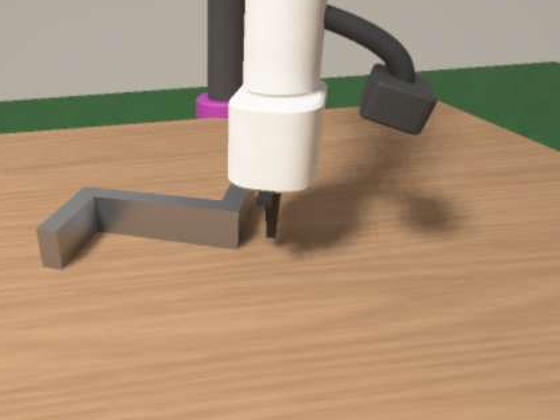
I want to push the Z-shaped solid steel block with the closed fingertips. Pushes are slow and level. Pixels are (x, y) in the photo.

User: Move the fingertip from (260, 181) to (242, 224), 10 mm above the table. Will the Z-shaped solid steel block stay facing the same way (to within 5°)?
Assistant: No
